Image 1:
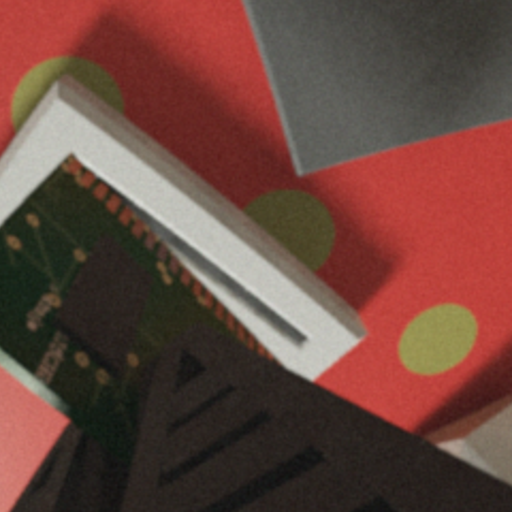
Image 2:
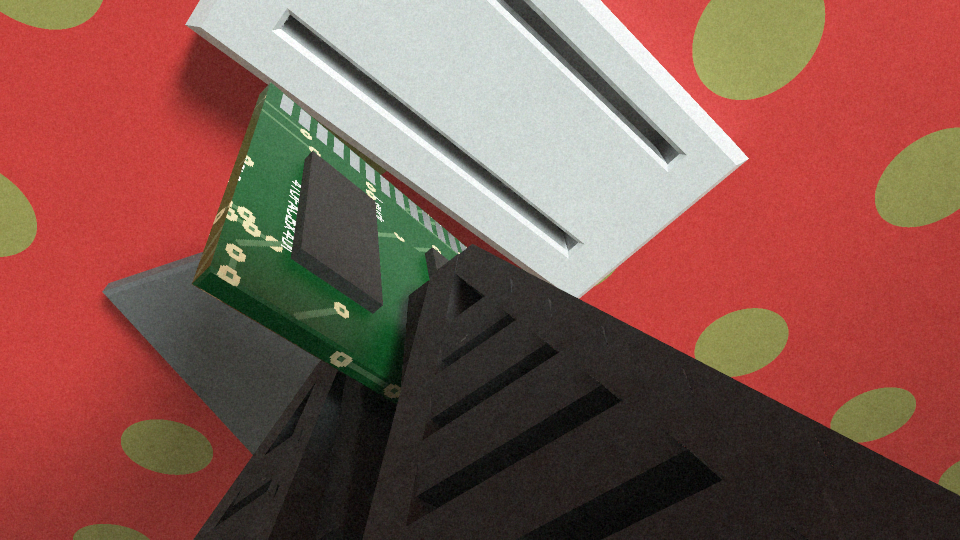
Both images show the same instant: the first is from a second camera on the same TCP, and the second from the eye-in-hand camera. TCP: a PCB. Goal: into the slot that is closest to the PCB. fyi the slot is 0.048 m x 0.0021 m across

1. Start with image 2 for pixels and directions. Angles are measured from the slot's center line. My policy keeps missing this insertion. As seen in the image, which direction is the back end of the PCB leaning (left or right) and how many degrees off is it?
Right, 8 degrees
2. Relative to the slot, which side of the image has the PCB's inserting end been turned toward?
Left
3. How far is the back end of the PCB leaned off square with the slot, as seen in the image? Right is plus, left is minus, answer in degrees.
8°
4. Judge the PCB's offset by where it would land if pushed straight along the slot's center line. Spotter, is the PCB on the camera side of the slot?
No
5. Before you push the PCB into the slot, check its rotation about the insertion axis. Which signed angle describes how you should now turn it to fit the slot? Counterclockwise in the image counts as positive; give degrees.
+7°
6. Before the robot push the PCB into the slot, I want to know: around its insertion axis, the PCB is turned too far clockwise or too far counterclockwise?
Too far clockwise
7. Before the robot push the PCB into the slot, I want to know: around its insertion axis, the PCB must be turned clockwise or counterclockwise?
Counterclockwise
